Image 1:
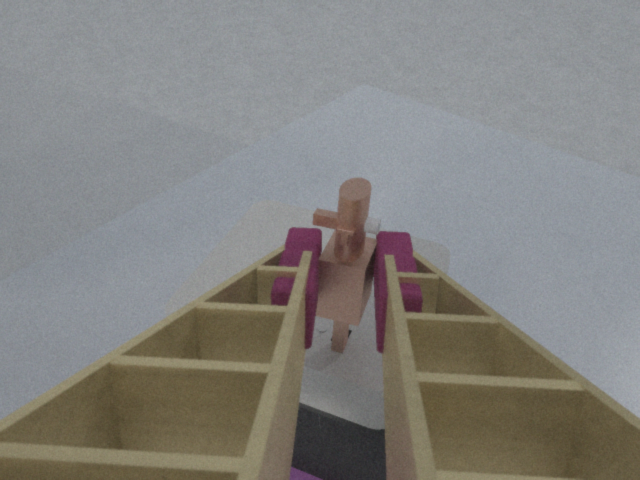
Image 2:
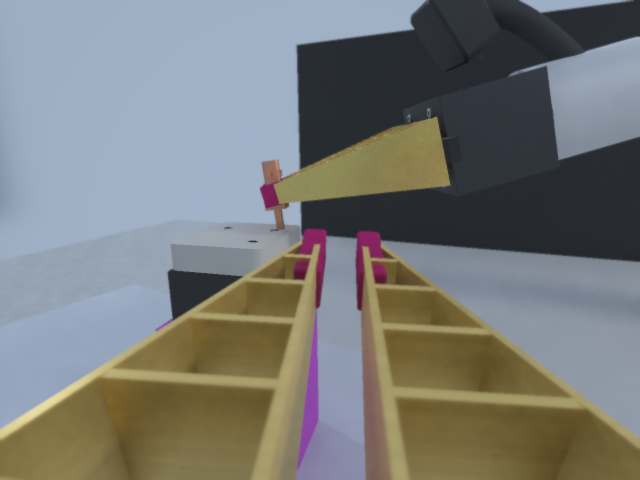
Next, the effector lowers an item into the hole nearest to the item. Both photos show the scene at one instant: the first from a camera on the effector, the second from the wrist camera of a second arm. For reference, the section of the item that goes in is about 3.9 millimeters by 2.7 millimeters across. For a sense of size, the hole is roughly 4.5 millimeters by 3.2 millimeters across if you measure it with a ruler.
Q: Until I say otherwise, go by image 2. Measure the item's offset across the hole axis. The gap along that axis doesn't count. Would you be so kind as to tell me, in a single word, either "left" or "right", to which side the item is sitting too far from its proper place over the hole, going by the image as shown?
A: right
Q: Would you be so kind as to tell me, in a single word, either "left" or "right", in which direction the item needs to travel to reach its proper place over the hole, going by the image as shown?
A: left
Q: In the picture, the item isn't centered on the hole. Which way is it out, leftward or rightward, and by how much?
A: Rightward, 3.5 mm
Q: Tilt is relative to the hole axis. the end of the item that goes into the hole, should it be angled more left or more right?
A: left
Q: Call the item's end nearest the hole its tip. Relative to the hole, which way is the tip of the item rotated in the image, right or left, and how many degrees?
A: Right, 7 degrees
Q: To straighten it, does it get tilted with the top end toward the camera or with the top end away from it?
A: Top toward
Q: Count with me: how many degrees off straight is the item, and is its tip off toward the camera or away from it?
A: 3 degrees, toward the camera.
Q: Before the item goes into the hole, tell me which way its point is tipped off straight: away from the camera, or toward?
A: Toward
